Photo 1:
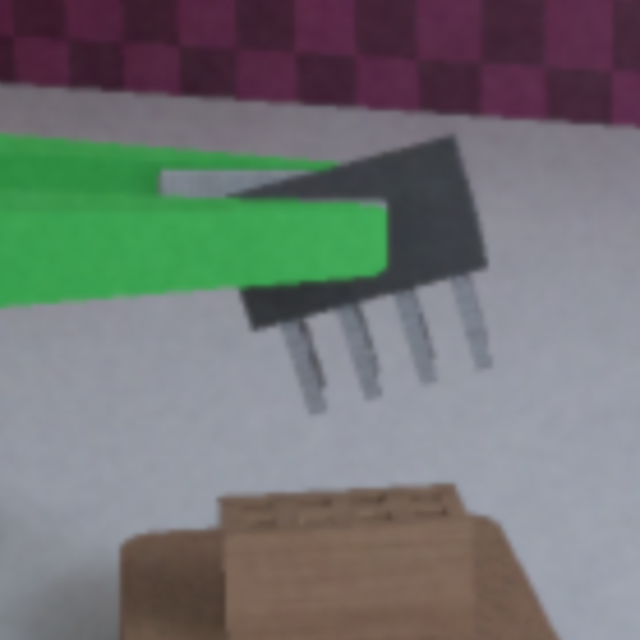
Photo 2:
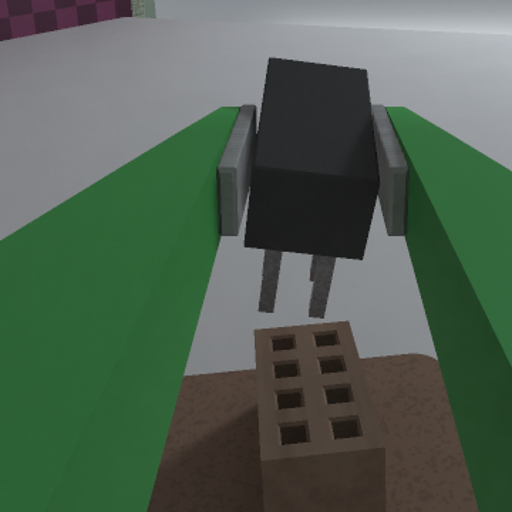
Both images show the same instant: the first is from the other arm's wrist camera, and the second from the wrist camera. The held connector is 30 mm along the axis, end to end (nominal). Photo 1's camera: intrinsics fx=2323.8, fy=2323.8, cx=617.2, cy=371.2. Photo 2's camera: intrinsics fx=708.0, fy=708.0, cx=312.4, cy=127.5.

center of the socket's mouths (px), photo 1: (342, 508)
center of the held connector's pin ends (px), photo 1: (400, 375)
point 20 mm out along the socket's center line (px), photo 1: (339, 371)
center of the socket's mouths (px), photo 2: (311, 380)
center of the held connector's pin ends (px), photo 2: (294, 258)
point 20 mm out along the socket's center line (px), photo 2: (306, 274)
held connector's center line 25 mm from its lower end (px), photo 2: (313, 136)
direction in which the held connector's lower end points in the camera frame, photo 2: [-0.13, 0.84, 0.52]
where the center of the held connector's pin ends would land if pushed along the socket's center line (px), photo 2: (298, 351)
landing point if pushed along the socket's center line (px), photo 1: (402, 502)
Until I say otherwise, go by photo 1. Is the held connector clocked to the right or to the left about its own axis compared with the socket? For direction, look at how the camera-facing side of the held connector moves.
left
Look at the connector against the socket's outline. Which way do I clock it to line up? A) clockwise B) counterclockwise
B
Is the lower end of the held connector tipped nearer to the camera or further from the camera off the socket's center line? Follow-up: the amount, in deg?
further, 10 degrees
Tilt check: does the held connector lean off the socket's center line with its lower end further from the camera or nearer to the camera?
further
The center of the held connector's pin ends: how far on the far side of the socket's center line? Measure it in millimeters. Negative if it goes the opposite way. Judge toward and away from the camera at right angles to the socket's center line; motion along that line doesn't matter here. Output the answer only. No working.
2.2
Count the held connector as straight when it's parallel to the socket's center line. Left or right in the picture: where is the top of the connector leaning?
Left
